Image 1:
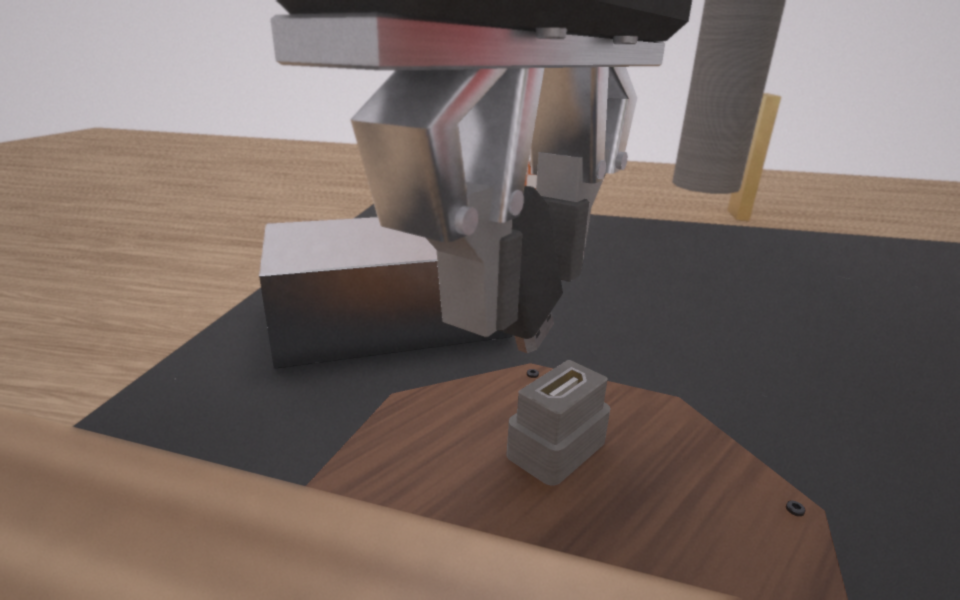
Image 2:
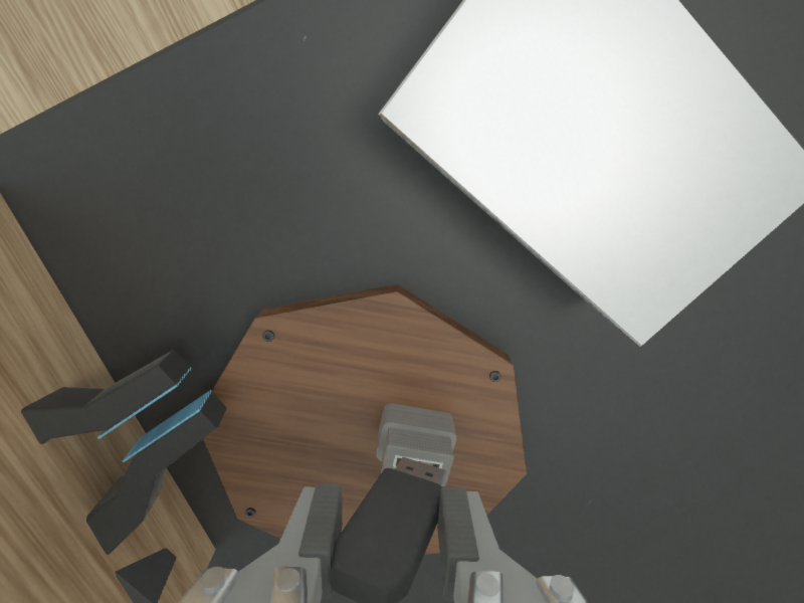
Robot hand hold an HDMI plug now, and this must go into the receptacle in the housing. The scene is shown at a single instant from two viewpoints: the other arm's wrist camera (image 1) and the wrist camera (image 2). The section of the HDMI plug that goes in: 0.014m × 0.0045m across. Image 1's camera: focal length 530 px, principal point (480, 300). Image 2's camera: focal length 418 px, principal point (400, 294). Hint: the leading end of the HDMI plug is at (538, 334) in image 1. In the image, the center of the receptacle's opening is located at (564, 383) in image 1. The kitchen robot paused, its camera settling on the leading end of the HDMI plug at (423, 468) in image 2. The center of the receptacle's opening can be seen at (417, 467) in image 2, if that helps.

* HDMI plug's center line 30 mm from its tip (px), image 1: (518, 247)
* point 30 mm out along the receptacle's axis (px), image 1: (576, 280)
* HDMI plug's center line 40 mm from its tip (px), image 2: (362, 581)
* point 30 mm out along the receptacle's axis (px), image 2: (420, 546)
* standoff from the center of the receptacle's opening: 11 mm
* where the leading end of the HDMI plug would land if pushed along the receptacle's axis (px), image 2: (422, 444)
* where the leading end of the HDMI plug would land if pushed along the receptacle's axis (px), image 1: (535, 370)
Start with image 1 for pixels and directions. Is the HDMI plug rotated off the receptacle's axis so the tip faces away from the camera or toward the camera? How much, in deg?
away, 20°
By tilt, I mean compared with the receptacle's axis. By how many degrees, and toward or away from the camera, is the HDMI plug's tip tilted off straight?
20 degrees, away from the camera.
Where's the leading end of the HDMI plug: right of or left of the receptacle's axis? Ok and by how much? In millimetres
left, 8 mm
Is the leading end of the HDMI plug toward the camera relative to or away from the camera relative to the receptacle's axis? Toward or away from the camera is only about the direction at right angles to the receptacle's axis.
away
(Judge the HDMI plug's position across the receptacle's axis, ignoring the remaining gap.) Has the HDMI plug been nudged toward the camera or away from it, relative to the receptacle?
Away from it
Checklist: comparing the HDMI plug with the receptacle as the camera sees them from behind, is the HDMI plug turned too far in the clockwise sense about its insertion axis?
No
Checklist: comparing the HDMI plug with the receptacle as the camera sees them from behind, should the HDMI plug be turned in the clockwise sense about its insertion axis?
Yes
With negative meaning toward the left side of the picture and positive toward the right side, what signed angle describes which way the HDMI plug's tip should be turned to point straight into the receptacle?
-11°
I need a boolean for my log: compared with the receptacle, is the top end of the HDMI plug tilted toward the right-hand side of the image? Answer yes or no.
no
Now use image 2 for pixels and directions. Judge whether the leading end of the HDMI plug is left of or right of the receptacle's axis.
right
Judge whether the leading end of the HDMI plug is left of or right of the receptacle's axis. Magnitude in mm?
right, 2 mm
